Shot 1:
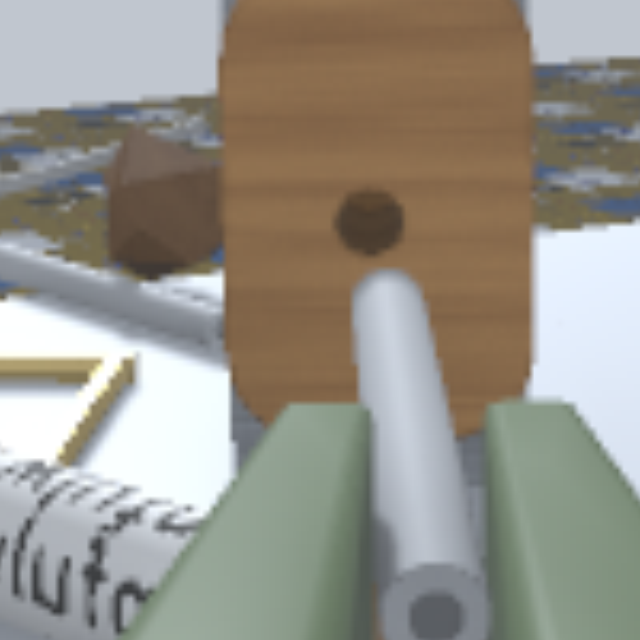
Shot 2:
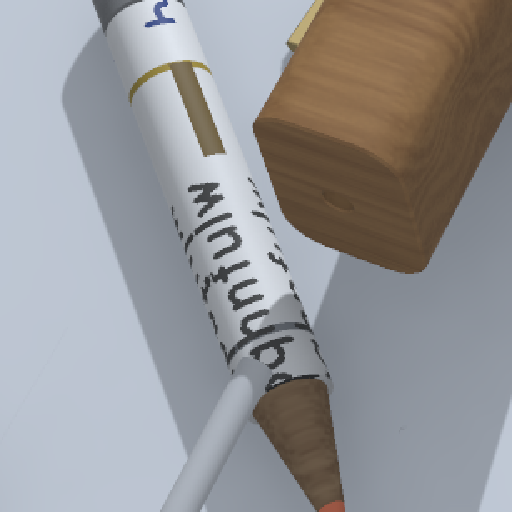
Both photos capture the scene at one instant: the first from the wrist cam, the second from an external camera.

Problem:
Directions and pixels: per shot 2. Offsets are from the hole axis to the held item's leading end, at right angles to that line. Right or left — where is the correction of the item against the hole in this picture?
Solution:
Left

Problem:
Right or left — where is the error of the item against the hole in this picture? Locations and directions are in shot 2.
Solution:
Right

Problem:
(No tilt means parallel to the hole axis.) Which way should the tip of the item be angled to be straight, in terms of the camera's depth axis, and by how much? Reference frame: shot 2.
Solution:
Toward the camera, 2°

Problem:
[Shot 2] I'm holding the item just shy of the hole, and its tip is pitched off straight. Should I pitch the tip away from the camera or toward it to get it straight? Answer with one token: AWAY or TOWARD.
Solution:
TOWARD
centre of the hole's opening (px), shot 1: [369, 223]
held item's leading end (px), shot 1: [387, 304]
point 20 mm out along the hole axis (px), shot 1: [370, 267]
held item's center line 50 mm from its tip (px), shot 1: [411, 453]
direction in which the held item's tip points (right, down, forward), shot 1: [-0.01, -0.19, 0.98]
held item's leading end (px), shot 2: [256, 366]
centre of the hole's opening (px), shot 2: [337, 202]
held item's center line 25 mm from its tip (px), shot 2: [191, 490]
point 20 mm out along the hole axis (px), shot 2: [286, 295]
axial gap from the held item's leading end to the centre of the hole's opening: 34 mm
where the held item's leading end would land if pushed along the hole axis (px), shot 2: [344, 204]
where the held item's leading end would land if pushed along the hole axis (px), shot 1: [384, 223]
